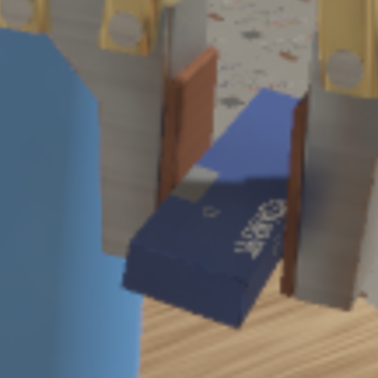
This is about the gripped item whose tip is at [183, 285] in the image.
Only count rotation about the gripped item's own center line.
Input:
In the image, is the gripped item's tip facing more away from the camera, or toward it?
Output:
Toward

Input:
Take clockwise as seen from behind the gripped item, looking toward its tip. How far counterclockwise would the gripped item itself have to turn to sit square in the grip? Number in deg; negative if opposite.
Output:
-6

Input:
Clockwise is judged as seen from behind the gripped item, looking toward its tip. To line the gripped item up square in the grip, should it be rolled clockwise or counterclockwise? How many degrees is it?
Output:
Clockwise, 6 degrees
